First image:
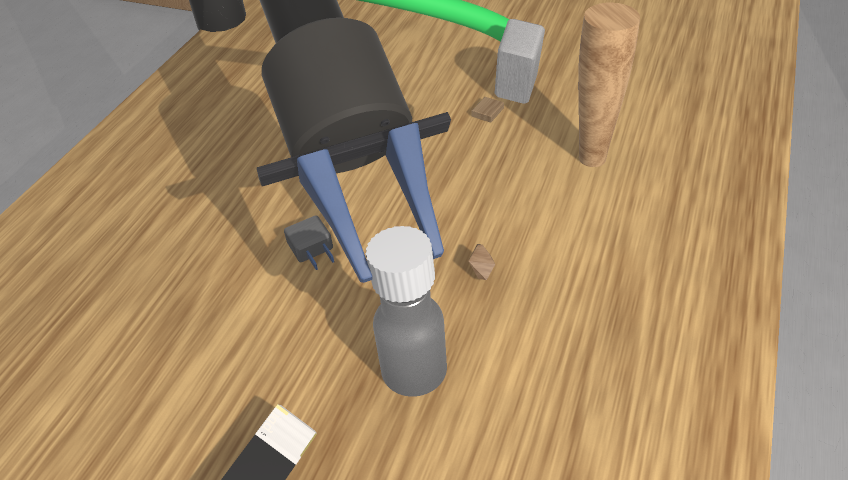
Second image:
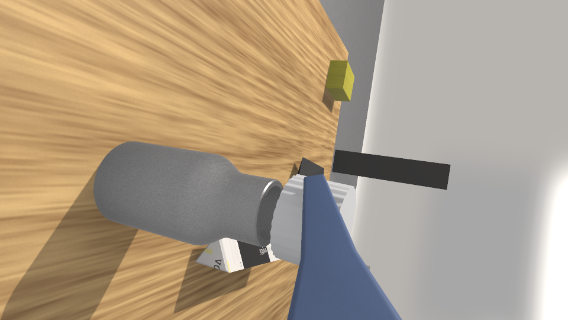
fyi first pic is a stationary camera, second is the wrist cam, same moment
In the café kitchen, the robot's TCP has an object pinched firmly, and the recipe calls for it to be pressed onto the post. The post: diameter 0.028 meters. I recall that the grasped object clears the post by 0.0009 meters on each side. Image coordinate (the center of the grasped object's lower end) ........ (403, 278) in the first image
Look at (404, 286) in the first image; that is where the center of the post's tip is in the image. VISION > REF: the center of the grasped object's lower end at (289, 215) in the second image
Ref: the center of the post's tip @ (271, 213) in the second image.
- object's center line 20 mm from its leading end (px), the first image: (399, 252)
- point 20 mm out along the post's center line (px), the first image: (401, 262)
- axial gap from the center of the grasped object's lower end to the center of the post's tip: 7.8 mm
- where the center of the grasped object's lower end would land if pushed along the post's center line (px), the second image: (272, 212)
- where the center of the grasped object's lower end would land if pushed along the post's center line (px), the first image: (404, 287)

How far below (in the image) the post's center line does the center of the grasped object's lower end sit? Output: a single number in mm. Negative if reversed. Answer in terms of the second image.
-0.5
